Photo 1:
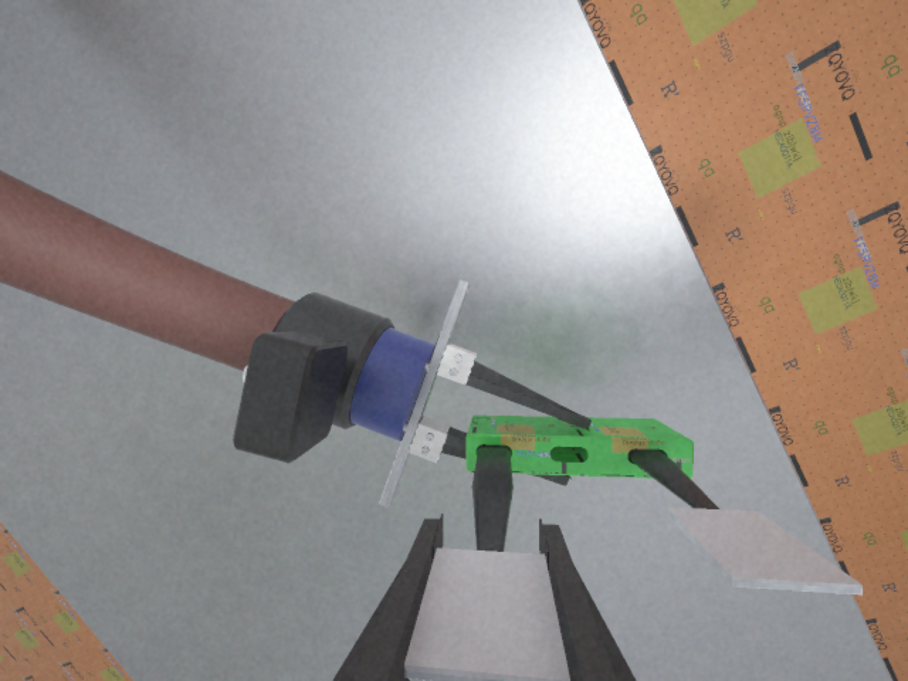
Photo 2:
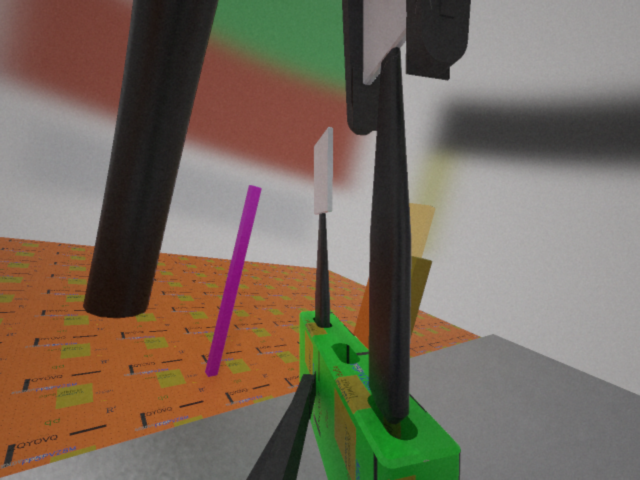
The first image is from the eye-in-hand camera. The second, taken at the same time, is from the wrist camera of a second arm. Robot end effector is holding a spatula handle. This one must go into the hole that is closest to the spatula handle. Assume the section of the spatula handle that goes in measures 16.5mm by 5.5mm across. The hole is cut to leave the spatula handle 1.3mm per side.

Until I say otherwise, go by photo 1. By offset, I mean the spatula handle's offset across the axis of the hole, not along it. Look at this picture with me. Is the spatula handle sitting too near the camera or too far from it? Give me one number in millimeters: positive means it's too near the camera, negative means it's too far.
+1.0 mm
